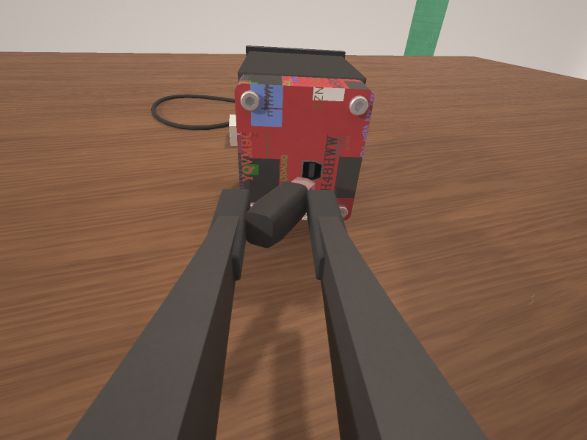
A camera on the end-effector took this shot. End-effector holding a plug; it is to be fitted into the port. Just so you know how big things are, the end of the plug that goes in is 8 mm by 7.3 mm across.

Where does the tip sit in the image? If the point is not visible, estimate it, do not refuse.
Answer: (306, 188)
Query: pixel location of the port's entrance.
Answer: (311, 171)
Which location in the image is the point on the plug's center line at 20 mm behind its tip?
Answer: (285, 206)
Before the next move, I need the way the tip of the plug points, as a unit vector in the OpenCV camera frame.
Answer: [0.38, -0.40, 0.83]
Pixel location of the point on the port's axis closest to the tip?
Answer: (314, 184)
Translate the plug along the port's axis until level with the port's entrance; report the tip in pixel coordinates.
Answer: (304, 174)
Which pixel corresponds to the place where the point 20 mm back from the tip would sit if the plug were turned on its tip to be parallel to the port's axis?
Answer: (310, 218)
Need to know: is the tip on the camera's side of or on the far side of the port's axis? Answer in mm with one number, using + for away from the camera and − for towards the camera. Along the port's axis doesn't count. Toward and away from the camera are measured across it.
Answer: 1.0
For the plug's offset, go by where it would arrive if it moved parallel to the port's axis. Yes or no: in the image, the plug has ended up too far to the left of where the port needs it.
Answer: Yes
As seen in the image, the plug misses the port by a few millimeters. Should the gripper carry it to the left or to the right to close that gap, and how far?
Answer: To the right, 3.4 mm
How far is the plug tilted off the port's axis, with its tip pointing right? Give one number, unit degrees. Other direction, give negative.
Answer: 22.4
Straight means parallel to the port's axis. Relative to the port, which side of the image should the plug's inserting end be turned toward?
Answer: Left
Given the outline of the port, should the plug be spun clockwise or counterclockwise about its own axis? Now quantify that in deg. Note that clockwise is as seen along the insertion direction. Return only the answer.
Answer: clockwise, 1.0 deg
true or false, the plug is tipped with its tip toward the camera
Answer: false
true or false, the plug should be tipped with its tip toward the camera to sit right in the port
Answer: true
